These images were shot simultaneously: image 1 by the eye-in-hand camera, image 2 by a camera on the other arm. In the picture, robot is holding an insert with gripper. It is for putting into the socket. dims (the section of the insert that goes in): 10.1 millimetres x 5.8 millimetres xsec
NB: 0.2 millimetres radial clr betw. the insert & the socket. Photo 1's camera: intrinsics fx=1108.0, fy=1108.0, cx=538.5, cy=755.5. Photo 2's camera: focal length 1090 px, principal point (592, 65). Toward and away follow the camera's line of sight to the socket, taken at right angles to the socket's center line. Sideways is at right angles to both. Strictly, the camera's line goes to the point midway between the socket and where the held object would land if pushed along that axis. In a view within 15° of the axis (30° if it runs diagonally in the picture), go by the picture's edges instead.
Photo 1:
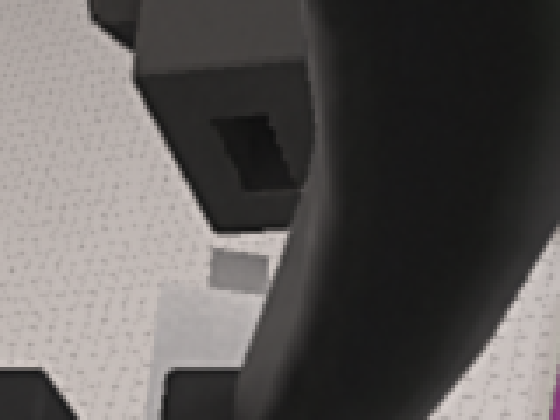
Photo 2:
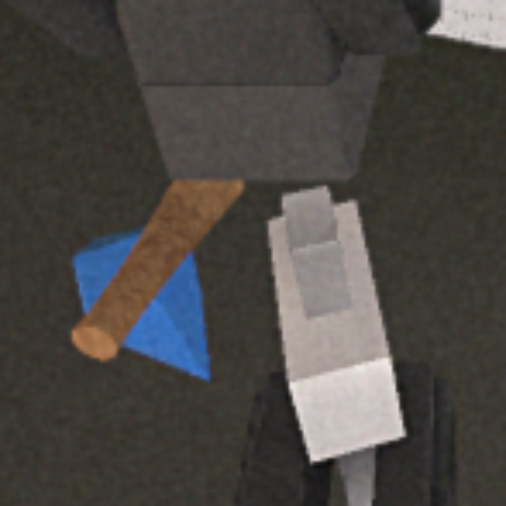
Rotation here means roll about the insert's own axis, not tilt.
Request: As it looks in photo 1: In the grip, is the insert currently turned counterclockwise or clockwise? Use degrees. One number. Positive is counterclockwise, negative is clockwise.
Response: -13

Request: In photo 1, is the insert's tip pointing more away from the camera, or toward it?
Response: away
